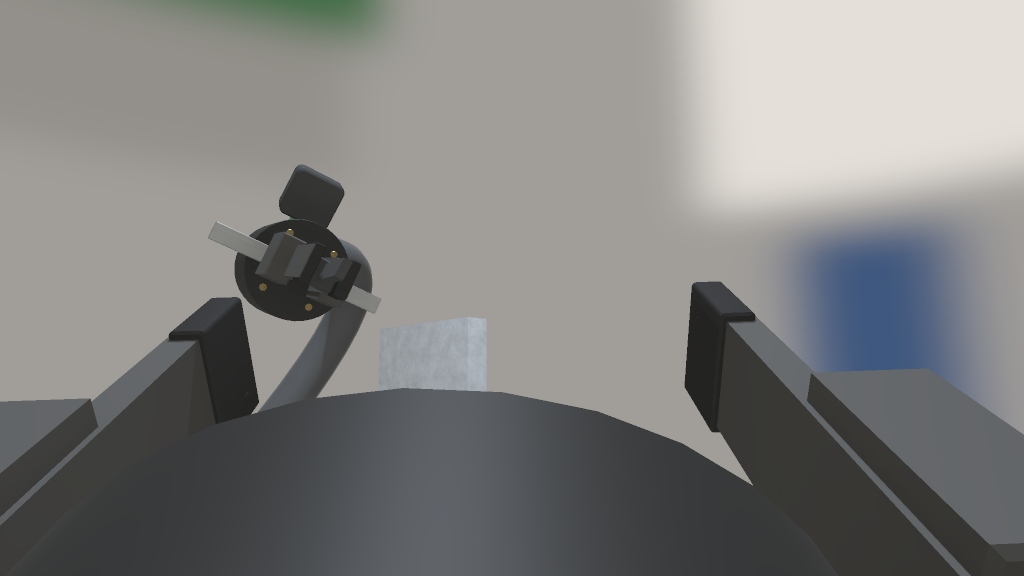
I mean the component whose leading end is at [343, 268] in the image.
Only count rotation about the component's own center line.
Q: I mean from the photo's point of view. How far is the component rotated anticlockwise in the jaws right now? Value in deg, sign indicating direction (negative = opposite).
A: -4
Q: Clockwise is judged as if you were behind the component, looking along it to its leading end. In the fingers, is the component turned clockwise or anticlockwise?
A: anticlockwise
